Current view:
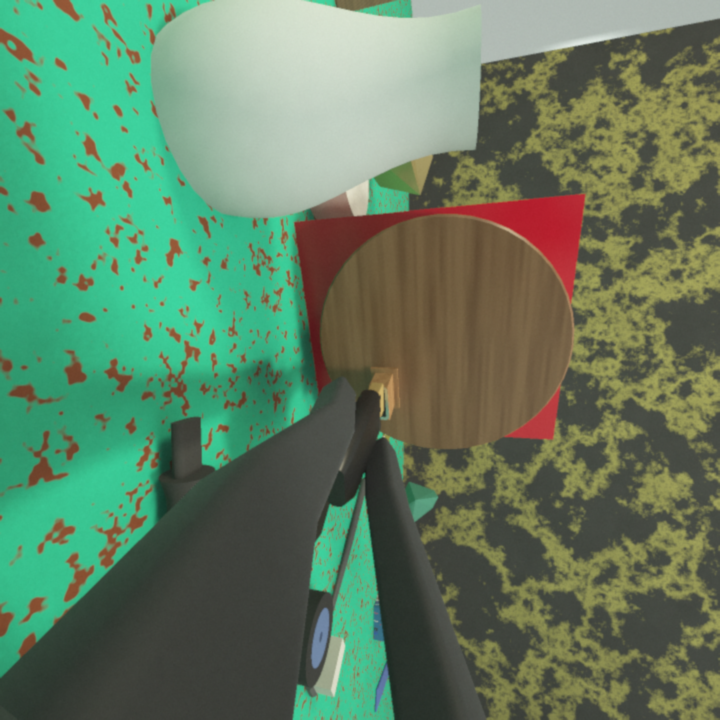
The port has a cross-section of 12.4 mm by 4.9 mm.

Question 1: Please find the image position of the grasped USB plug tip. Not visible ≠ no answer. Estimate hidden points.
(377, 396)

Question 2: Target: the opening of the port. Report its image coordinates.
(379, 403)

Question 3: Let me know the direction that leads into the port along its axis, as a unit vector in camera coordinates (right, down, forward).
[0.24, -0.38, 0.90]

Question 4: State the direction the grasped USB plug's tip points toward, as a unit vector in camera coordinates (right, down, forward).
[0.25, -0.35, 0.90]

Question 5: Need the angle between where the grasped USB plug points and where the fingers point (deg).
16°

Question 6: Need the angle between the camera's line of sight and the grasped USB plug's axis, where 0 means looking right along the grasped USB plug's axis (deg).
29°

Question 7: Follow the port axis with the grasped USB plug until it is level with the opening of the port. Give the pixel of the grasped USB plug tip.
(378, 394)

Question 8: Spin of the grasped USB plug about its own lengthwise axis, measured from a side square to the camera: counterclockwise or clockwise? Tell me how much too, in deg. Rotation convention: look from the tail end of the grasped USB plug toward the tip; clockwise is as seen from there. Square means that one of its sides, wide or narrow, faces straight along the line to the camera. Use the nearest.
Counterclockwise, 23°

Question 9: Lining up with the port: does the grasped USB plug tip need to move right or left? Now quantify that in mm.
Right, 1.6 mm

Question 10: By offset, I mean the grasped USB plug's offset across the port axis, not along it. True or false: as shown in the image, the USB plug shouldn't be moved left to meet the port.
True

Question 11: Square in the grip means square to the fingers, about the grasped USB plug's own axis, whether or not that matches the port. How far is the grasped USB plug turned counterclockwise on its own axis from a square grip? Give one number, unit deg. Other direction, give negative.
-32

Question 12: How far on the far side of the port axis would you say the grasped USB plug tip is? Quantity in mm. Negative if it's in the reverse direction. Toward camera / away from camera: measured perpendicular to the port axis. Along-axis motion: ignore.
-3.9

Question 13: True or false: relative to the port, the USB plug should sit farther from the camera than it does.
True

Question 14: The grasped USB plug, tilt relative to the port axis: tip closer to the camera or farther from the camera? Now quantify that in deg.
Farther, 1°

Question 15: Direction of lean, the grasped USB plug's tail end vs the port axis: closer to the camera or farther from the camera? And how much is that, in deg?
Closer, 1°

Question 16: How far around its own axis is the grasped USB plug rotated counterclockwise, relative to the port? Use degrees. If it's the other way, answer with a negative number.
-3

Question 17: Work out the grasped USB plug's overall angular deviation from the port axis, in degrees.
2°
